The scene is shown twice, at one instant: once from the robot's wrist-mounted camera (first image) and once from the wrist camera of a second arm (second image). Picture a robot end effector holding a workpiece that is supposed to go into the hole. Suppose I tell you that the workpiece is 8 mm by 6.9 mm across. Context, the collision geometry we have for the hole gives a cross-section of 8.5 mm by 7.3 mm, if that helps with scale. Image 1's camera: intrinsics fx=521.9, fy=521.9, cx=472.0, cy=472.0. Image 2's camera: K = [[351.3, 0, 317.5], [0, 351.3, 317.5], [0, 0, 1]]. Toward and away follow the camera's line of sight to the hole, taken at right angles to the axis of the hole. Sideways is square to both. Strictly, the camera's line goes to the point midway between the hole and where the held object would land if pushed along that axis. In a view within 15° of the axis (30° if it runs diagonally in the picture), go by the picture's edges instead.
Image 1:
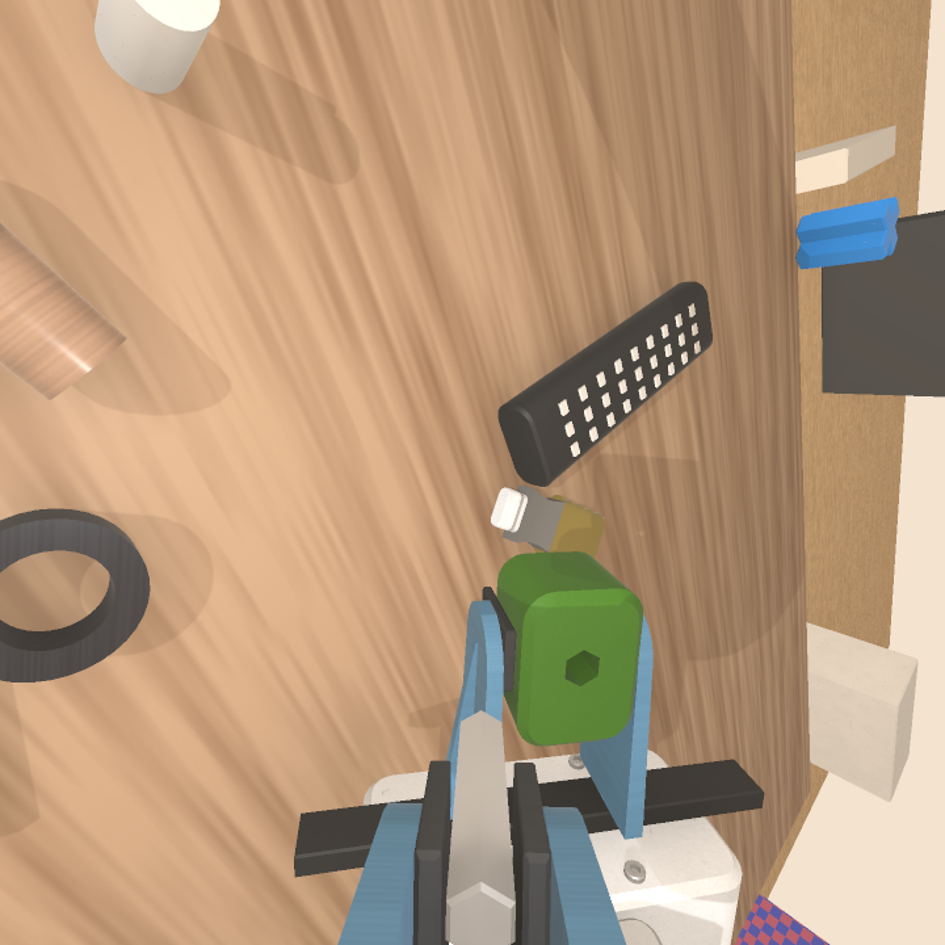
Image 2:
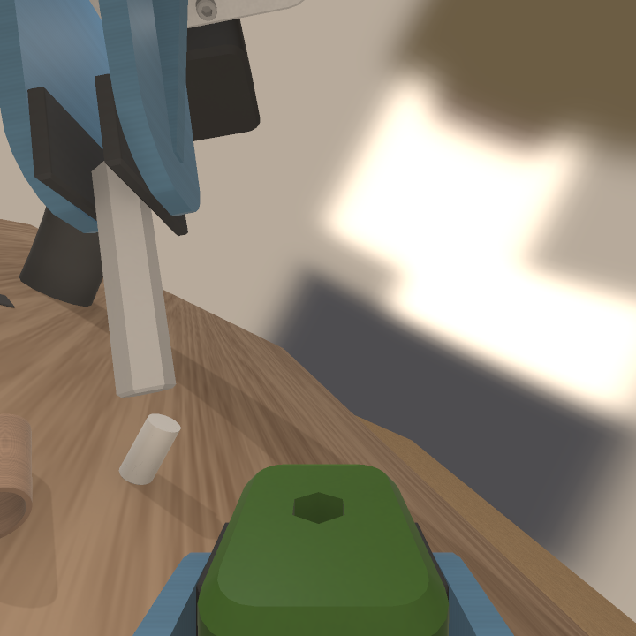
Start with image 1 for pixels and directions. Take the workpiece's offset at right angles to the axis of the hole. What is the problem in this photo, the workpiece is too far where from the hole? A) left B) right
A

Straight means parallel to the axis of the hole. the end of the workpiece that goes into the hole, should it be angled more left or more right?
left

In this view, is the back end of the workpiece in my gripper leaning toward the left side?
Yes

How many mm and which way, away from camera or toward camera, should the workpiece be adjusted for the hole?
11.9 mm away from the camera.

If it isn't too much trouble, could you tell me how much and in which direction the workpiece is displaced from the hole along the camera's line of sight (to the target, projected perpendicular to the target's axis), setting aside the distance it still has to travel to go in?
11.9 mm toward the camera

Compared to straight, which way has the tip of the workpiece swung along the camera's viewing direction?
Away from the camera
